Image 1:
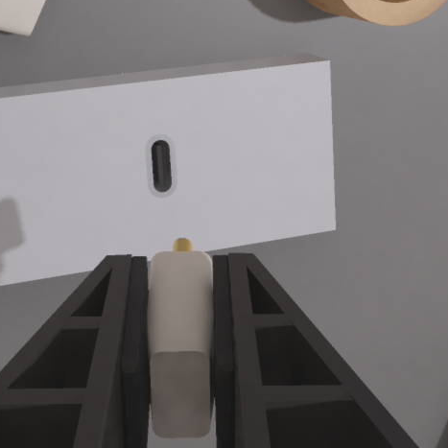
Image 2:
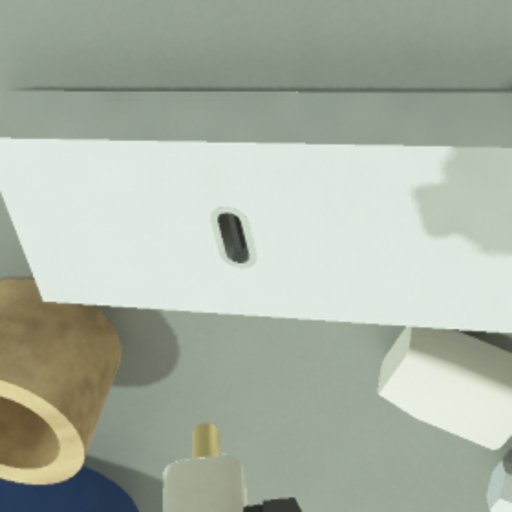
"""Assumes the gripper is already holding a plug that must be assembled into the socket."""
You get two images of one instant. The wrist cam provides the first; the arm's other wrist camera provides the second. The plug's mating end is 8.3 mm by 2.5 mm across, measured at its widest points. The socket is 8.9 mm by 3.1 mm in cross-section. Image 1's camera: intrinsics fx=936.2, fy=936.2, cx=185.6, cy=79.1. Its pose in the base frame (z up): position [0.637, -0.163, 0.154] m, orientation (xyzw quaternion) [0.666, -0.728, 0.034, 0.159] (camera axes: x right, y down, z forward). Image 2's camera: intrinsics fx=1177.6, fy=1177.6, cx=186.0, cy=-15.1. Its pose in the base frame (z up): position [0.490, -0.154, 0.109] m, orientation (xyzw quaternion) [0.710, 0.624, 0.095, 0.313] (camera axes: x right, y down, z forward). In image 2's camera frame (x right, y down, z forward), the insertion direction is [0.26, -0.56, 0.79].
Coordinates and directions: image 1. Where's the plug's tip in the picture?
x=182, y=264

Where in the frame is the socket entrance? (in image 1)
x=161, y=166

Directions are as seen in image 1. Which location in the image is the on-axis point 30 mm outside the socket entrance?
x=218, y=222

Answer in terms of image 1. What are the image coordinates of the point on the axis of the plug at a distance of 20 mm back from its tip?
x=181, y=364

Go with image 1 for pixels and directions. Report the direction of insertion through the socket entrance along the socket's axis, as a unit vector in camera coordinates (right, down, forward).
[-0.28, -0.16, 0.95]

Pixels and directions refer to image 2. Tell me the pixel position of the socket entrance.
x=233, y=237

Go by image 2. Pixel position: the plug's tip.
x=210, y=453

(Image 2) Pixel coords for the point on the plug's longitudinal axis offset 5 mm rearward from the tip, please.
x=211, y=492

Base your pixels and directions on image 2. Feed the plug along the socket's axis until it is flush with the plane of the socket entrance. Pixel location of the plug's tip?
x=275, y=217

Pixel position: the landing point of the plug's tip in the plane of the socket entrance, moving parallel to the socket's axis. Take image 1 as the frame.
x=127, y=193

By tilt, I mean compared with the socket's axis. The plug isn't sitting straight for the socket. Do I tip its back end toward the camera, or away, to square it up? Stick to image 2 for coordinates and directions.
Away

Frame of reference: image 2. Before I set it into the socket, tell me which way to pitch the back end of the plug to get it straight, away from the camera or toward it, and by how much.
Away from the camera by 16.5°

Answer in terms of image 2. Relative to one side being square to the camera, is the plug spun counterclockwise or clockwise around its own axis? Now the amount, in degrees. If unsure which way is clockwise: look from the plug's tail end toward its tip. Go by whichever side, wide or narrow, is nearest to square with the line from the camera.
Counterclockwise, 8.0 degrees

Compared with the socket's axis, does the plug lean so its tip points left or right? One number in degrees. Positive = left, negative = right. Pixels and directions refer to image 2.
11.7

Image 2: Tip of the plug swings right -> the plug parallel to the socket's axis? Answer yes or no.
Yes

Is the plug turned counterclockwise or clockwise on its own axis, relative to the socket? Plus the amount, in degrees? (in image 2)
Clockwise, 0.9 degrees

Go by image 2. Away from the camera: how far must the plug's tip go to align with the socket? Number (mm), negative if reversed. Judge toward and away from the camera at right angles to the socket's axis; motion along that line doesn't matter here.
6

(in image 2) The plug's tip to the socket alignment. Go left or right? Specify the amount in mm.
Left, 4 mm

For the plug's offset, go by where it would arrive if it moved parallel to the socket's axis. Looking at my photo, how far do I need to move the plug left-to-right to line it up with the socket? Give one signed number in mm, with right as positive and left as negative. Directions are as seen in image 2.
-4 mm
